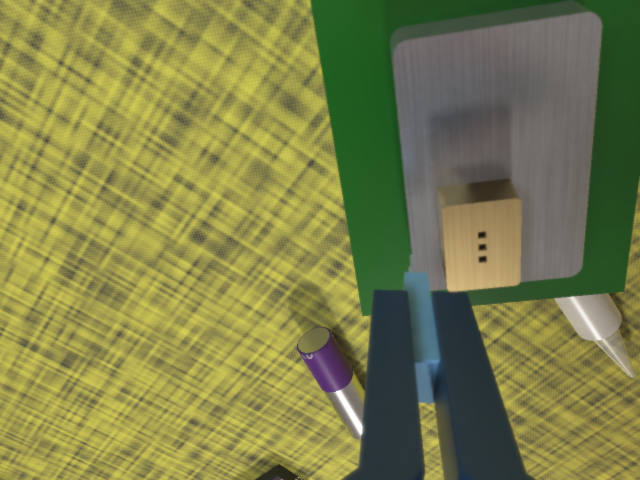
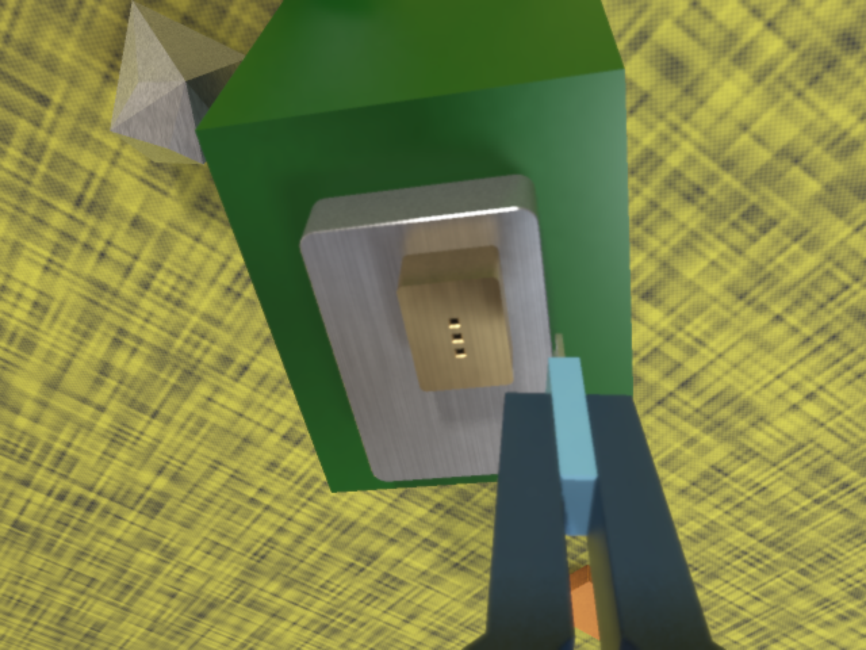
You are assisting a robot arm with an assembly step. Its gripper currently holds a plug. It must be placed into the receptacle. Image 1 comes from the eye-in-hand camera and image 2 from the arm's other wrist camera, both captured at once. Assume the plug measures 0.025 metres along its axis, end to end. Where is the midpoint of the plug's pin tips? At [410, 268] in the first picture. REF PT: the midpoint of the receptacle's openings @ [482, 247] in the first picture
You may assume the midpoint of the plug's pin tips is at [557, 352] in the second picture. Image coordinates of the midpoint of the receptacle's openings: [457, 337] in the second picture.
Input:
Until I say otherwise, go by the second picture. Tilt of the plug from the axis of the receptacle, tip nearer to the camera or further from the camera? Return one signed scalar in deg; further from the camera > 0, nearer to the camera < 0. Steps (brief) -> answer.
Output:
Tip at [557, 352]
20 mm back along its center line: [570, 469]
If it were straight, that would be at [568, 476]
The difference has a component of 6.4 px nearer to the camera
At about 6.44 px/mm, that's 6.4 / 6.44 = 1.0 mm
Its rear end leans asin(1.0 / 20) = 3° that way, so its tip points further from the camera
Answer: 3

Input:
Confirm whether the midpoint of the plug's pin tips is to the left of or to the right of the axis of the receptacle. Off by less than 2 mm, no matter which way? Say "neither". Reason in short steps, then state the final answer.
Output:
Tip at [557, 352], receptacle at [457, 337]
Gap along the axis ≈ 4.4 mm
Pushed straight in, it lands at [554, 330]
Its miss has a component of 97.8 px to the right
Scale that way ≈ 7.74 px/mm
Offset = 97.8 / 7.74 = 12.6 mm
Answer: right

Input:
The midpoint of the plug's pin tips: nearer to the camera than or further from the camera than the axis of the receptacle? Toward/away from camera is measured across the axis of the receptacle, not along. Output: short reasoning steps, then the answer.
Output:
The second picture: tip at [557, 352], receptacle at [457, 337]
The first picture: tip at [410, 268], receptacle at [482, 247]
Let g be the gap along the axis, d the offset away from the second picture's camera, and s the offset to the right in the second picture
s ≈ 12.6 mm
In the second picture it looks 1.2 mm out along the axis: 0.63 g + 0.77 d - 0.07 s = 1.2
In the first picture it looks -0.1 mm out along the axis: 0.57 g - 0.77 d - 0.27 s = -0.1
Solving: g = 4.5 mm, d = -1.0 mm
Answer: nearer

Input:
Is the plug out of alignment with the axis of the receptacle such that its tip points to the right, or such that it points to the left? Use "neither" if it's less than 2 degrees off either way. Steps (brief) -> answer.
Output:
Tip at [557, 352]
20 mm back along its center line: [570, 469]
If it were straight, that would be at [568, 476]
The difference has a component of 1.3 px to the right
At about 9.69 px/mm, that's 1.3 / 9.69 = 0.1 mm
Its rear end leans asin(0.1 / 20) = 0° that way
Answer: neither

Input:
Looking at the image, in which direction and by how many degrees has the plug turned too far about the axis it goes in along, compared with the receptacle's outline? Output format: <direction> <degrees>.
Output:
clockwise 9
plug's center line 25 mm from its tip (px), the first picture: [423, 382]
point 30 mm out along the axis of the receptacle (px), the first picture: [523, 373]
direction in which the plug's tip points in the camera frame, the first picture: [0.06, -0.58, 0.81]
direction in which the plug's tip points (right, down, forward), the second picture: [0.06, -0.58, 0.81]
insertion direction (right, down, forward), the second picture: [0.06, -0.62, 0.78]
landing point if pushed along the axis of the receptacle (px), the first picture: [409, 253]
